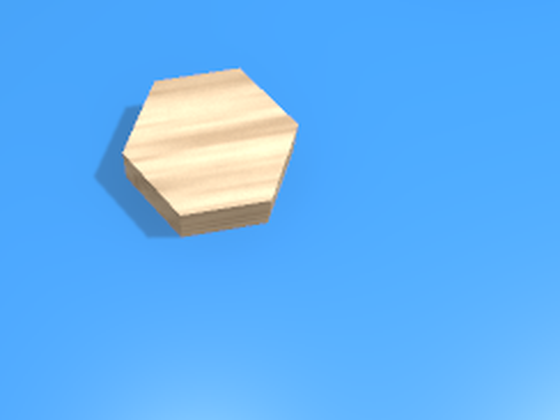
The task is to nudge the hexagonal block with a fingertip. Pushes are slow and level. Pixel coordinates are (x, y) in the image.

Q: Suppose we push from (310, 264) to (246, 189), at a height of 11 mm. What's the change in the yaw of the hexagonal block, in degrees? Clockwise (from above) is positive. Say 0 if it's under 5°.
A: 0
